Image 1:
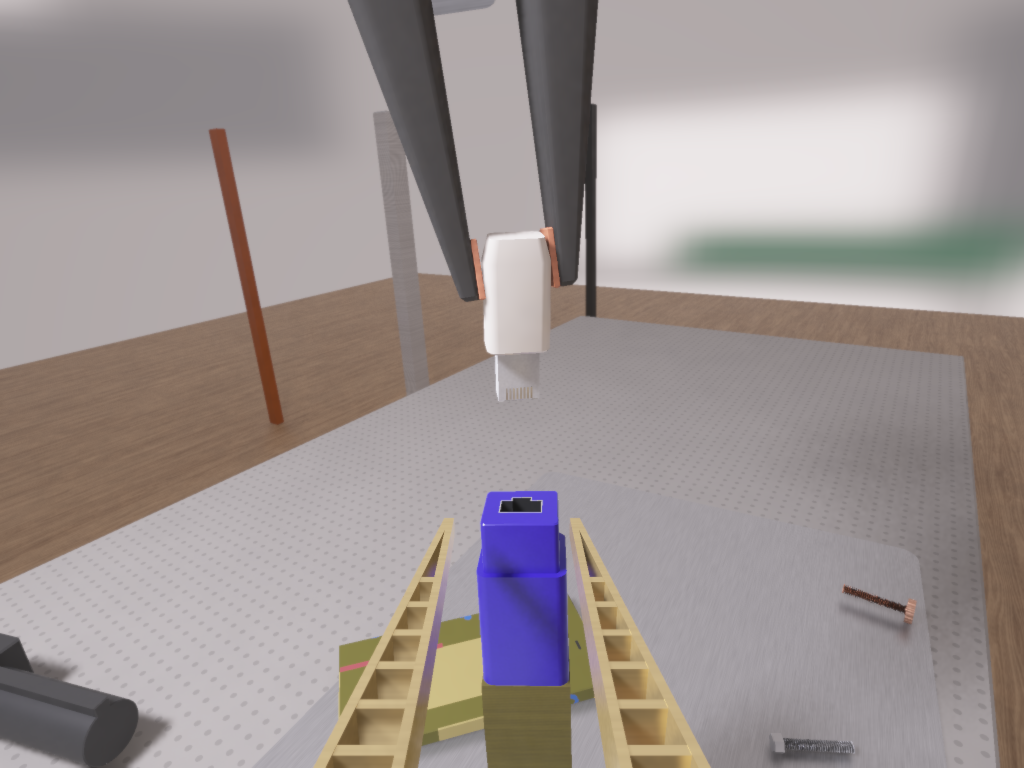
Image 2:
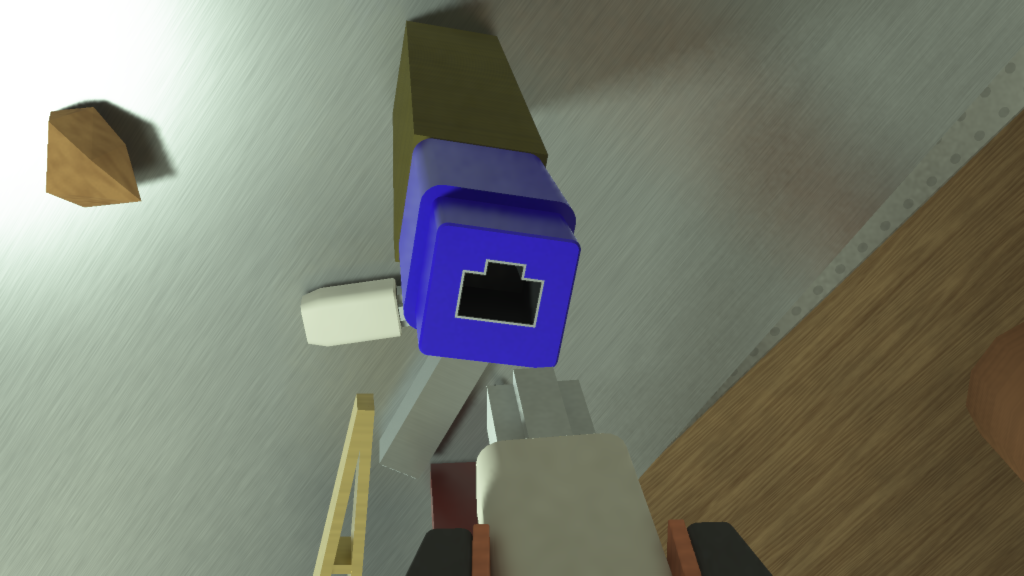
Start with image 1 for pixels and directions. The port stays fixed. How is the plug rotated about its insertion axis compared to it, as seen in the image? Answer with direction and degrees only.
counterclockwise 11 degrees
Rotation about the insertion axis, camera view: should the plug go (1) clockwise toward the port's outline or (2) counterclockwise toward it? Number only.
1
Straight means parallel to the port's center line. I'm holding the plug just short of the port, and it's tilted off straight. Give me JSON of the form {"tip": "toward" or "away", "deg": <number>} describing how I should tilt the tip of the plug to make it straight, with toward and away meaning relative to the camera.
{"tip": "toward", "deg": 9}
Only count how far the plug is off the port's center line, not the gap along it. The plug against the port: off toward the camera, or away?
toward the camera
